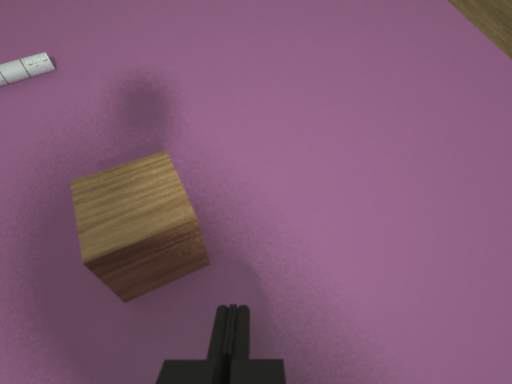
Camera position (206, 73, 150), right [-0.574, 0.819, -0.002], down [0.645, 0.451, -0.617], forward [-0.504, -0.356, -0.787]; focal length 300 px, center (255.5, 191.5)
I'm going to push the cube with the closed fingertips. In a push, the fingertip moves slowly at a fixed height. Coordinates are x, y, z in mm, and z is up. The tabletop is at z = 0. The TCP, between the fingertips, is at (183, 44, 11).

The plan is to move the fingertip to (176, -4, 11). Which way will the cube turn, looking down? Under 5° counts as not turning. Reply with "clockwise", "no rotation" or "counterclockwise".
no rotation
